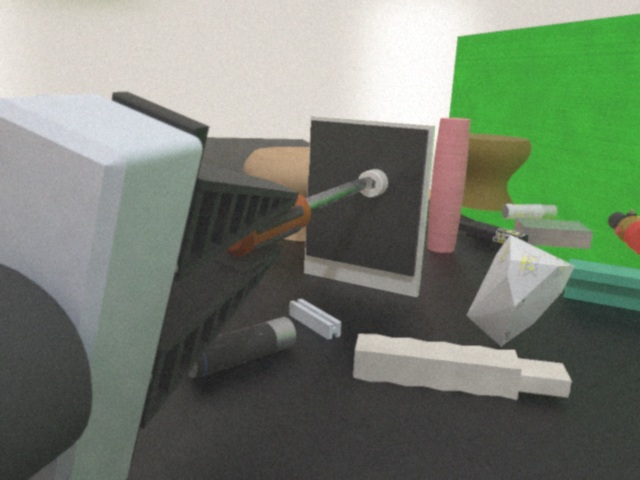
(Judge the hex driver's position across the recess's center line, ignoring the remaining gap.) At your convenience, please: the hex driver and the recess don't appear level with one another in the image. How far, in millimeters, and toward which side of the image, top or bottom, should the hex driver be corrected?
Toward the bottom, 2 mm
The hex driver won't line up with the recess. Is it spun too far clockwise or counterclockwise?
It's spun 16° too far clockwise.
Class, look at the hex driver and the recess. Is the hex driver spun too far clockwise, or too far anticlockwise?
clockwise
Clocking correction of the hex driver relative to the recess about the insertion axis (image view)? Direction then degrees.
CCW 16 deg
